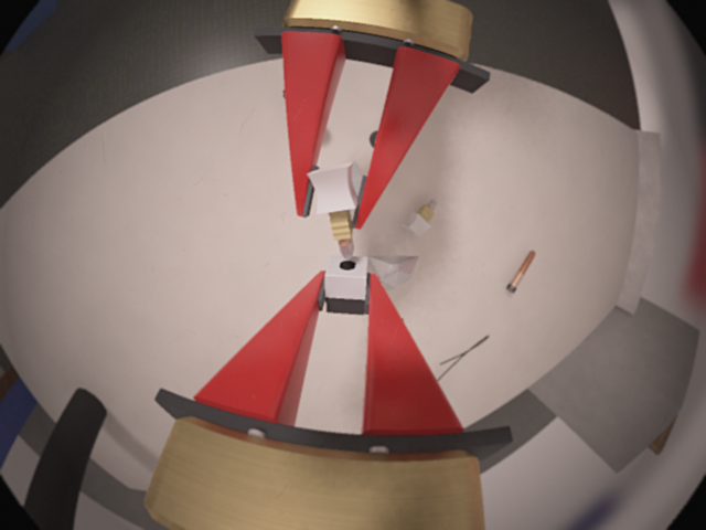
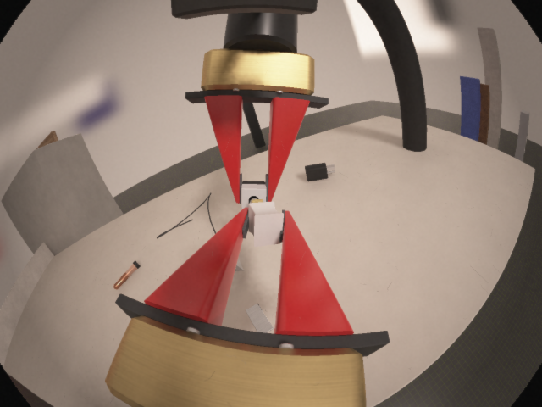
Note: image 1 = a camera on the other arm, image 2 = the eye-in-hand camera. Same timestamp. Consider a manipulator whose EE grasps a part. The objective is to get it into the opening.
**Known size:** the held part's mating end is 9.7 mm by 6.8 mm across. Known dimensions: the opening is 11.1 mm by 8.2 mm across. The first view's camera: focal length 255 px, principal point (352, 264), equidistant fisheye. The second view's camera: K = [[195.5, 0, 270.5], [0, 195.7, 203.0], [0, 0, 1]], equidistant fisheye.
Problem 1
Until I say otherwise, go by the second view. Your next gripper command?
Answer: Tilt the part's back end 11° to the left, pivoting on its tip. Shift the part 2.6 mm away from the viewer. Then push it straight in.
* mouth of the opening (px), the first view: (347, 265)
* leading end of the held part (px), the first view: (348, 255)
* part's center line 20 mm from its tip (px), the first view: (341, 217)
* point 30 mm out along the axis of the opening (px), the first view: (348, 208)
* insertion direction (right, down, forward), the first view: [-0.02, 0.89, 0.46]
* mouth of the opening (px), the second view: (253, 202)
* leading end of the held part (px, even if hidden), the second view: (253, 202)
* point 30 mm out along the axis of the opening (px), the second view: (254, 219)
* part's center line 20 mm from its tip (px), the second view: (259, 213)
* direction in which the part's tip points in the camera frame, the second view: [-0.29, -0.39, 0.88]
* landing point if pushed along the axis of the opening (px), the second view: (253, 199)
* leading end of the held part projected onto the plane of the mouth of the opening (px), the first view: (348, 267)
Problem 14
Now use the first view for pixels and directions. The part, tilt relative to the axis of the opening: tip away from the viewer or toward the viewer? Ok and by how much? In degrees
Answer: 1° toward
